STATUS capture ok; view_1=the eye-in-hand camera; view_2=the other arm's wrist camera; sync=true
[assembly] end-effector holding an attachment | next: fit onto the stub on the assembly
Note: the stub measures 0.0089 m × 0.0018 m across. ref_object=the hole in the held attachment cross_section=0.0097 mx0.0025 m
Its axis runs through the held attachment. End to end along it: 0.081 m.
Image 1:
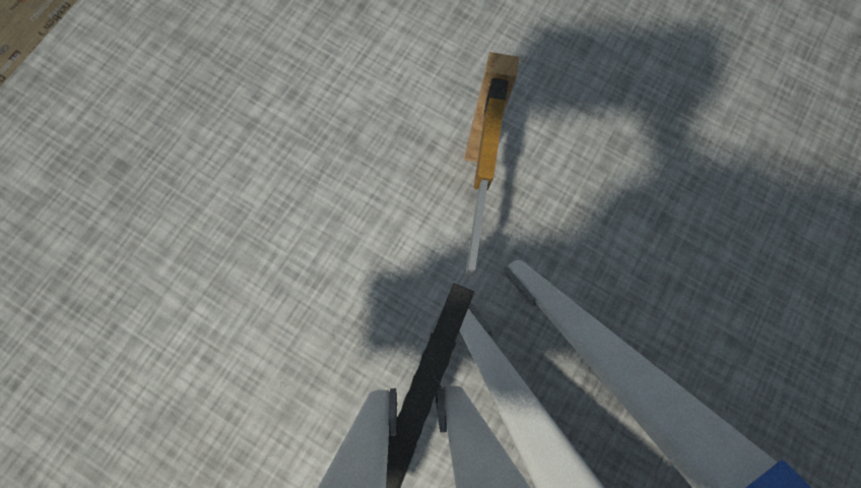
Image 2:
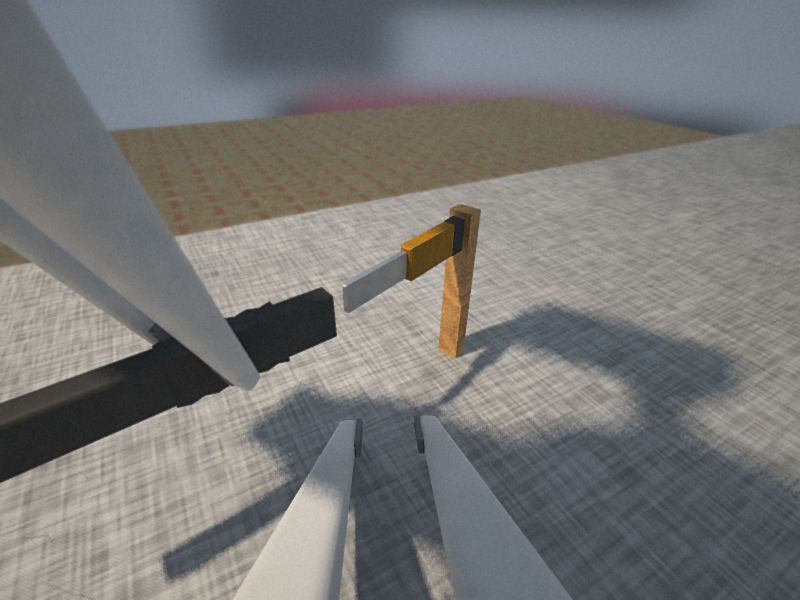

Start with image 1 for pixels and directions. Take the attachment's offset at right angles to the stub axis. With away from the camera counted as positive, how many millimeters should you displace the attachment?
-2.2 mm
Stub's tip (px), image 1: [469, 274]
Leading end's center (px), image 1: [462, 290]
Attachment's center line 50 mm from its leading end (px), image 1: [390, 471]
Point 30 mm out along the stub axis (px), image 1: [453, 386]
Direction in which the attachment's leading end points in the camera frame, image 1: [0.38, -0.90, 0.22]
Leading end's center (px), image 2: [329, 311]
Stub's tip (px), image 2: [344, 299]
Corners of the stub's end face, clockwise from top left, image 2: [342, 286], [344, 287], [346, 312], [344, 311]
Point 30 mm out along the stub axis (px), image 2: [248, 355]
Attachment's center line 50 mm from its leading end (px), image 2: [120, 395]
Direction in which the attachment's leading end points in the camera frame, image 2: [0.79, -0.33, 0.51]
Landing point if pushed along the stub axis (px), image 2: [341, 304]
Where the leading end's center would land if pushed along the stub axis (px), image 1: [464, 274]
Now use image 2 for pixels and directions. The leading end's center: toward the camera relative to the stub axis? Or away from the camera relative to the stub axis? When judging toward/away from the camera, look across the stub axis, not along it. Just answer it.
Away
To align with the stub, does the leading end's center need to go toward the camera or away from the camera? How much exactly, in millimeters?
Toward, 2.5 mm
